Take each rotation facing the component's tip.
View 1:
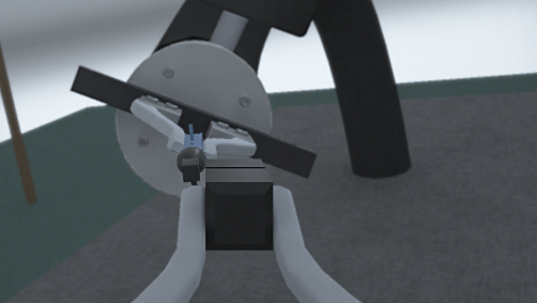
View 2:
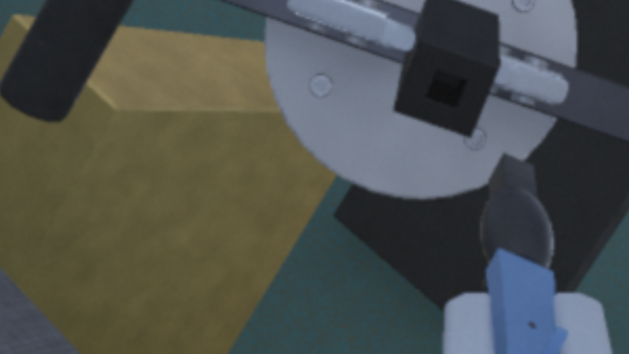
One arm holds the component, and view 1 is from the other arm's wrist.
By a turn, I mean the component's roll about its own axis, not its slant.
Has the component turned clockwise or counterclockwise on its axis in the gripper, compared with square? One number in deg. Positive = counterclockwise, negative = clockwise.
26
